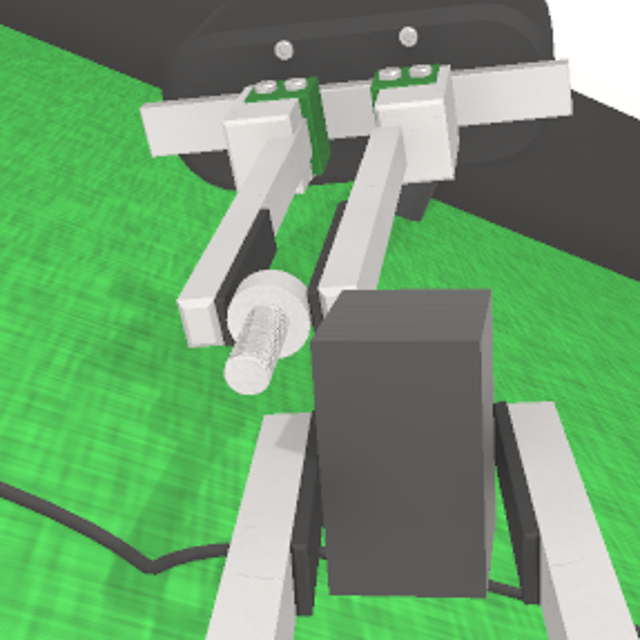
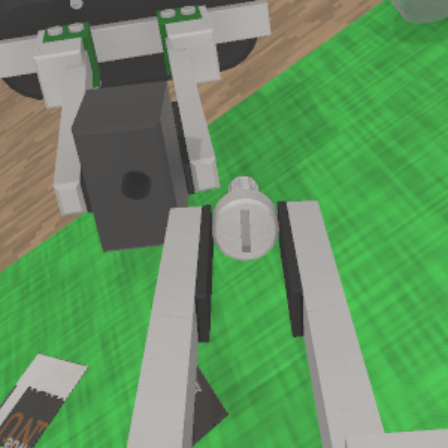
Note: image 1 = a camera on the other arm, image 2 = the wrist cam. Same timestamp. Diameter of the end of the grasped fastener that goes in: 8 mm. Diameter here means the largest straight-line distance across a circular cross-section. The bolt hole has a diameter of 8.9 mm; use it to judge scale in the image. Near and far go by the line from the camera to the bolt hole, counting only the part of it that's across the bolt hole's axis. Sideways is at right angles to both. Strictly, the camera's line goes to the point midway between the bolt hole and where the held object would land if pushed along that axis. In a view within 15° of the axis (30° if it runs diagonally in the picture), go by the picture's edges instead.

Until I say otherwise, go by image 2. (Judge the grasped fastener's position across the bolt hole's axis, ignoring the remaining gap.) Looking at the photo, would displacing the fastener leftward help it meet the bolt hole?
Yes
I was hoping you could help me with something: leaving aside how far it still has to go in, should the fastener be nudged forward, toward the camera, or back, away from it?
back
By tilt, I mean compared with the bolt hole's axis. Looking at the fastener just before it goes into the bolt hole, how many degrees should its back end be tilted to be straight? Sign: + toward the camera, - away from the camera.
-10°
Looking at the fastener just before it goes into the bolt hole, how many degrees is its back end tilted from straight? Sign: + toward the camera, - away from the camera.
+10°
